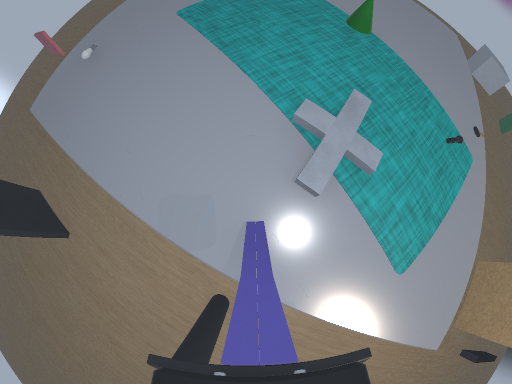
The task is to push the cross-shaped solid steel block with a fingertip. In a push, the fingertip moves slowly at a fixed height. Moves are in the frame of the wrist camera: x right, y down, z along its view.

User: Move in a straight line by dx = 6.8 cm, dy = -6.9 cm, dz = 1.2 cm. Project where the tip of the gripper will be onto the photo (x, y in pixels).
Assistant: (327, 149)

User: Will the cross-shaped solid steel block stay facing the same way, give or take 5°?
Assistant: Yes
